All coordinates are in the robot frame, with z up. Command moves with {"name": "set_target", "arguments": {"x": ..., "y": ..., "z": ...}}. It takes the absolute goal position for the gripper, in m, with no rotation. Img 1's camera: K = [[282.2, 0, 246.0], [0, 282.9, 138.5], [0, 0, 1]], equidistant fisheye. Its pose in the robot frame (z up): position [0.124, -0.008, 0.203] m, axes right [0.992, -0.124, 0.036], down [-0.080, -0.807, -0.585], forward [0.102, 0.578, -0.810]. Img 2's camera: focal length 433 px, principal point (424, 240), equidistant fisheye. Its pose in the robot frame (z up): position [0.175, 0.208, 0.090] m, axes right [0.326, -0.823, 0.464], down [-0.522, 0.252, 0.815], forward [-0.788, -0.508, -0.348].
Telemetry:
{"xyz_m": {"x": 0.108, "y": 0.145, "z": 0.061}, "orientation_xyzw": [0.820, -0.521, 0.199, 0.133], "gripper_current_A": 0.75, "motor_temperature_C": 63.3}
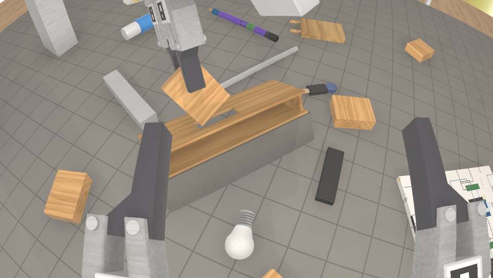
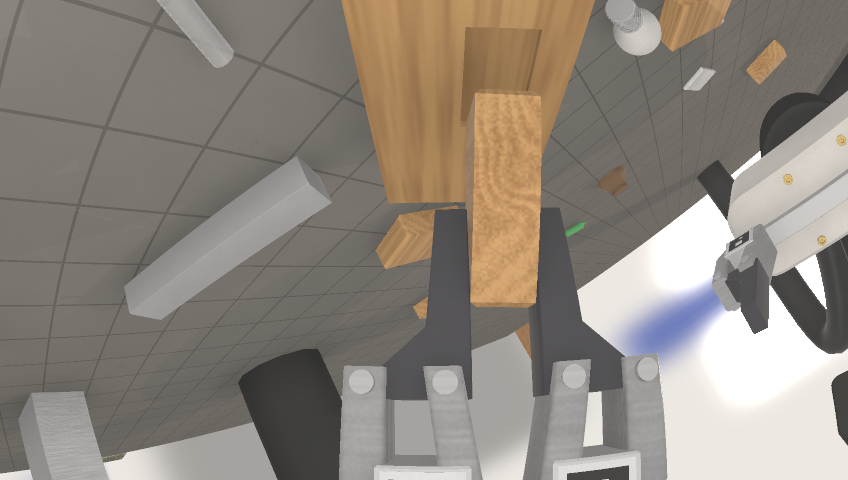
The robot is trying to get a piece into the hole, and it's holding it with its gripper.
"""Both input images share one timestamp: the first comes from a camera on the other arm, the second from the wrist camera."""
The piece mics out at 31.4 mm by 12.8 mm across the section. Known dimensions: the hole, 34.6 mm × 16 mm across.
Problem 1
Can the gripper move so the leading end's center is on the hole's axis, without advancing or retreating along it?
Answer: {"name": "set_target", "arguments": {"x": 0.108, "y": 0.145, "z": 0.061}}
